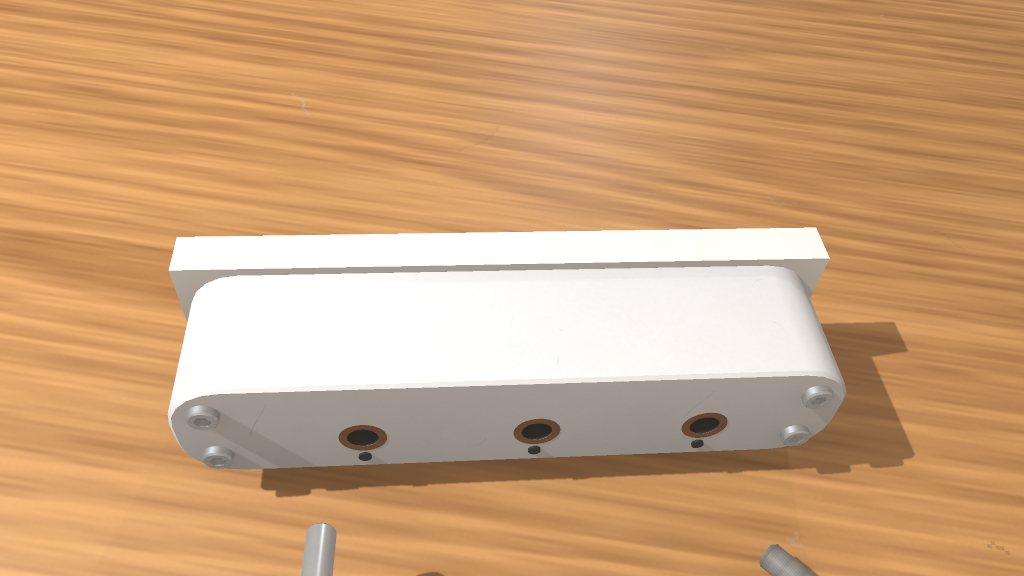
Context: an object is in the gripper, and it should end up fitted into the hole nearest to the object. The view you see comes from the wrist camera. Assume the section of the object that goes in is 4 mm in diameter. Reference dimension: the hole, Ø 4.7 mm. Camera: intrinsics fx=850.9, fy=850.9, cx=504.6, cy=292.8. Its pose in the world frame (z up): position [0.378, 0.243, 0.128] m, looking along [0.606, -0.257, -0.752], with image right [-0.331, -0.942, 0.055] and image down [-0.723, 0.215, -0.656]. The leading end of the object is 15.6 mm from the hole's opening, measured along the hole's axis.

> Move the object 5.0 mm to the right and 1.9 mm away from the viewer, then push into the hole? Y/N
No. Swing the object's rear end 12 degrees away from the viewer, pivoting on its leading end. Then make that move, and push it straight in.

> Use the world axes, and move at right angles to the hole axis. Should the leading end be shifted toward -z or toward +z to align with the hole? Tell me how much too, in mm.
-z, 2.4 mm

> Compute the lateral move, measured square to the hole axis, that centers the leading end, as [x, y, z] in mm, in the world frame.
[-1.2, -4.6, -2.4]

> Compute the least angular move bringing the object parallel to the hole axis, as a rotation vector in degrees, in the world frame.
[-3, -11, 1]
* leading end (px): x=322, y=529
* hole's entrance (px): x=362, y=437
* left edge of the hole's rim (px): x=347, y=437
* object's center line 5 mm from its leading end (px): x=318, y=560
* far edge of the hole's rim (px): x=362, y=445
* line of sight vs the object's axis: 53 degrees
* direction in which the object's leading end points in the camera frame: [-0.08, -0.61, 0.79]
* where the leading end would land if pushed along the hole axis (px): x=328, y=430
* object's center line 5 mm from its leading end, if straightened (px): x=319, y=564
